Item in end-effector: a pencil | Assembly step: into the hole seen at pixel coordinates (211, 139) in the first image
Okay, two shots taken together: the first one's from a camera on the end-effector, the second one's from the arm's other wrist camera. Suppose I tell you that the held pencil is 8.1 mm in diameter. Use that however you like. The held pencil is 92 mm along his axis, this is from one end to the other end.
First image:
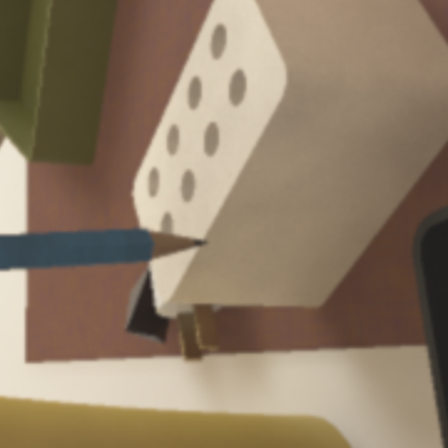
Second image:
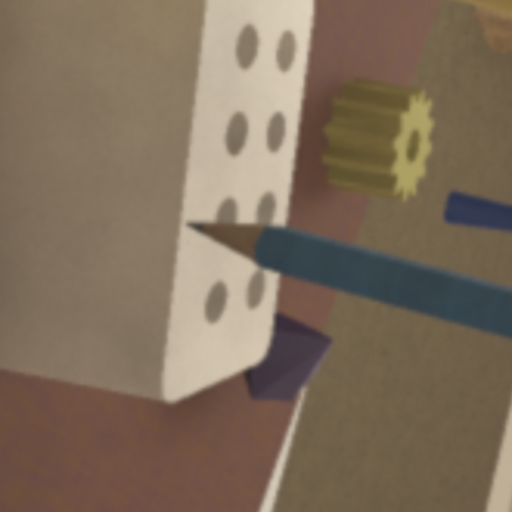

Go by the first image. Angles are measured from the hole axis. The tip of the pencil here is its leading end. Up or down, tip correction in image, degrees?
Down 4.3°
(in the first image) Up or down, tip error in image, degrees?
Up 4.3°
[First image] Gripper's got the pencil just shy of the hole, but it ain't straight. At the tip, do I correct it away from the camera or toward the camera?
Toward
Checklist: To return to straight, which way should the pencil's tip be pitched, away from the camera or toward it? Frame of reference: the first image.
The tip should be pitched 7.7° toward the camera.
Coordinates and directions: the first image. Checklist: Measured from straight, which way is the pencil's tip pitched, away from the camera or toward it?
The tip is pitched 7.7° away from the camera.
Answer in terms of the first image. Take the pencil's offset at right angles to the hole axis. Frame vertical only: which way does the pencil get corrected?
Toward the top
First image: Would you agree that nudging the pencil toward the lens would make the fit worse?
Yes
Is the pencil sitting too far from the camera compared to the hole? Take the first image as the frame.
No
